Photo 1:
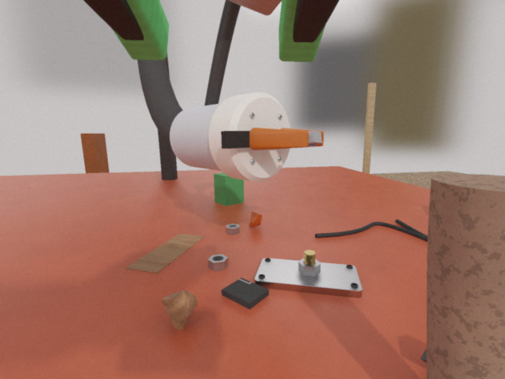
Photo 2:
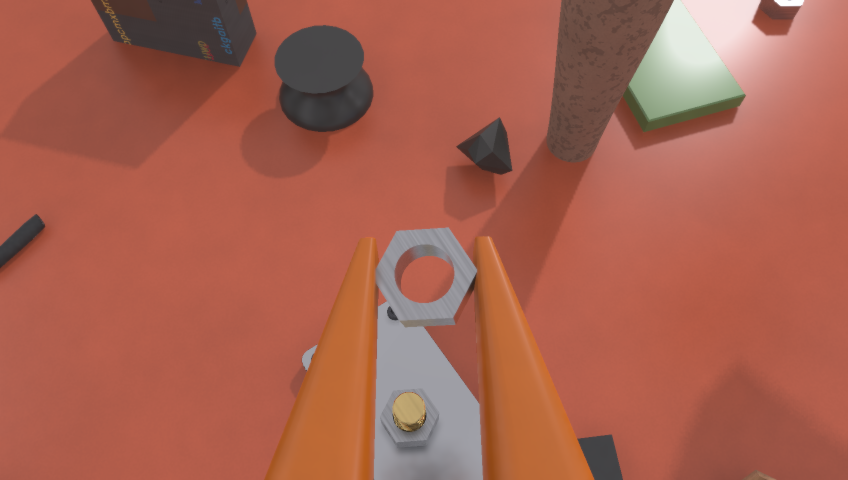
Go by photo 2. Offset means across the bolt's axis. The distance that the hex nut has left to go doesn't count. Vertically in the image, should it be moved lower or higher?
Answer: Lower
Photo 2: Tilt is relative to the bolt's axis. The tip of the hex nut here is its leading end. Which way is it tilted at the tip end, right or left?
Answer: right
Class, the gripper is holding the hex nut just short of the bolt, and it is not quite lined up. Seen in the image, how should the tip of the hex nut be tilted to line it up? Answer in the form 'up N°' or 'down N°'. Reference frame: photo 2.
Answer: down 13°
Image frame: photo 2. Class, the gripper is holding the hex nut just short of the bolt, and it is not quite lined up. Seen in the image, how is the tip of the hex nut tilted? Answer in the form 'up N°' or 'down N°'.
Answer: up 13°
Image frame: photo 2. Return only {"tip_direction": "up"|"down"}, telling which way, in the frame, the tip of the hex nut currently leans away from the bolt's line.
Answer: {"tip_direction": "up"}
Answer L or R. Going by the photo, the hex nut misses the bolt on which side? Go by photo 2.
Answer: R
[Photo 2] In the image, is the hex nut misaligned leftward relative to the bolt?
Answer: No
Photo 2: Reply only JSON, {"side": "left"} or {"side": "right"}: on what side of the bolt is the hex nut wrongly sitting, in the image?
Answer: {"side": "right"}
